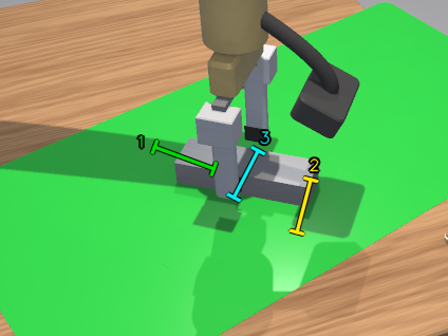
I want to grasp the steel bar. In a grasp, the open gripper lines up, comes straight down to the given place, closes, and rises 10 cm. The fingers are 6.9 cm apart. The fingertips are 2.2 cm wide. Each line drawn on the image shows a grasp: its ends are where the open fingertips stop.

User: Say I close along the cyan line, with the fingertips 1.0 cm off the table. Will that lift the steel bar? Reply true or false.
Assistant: true
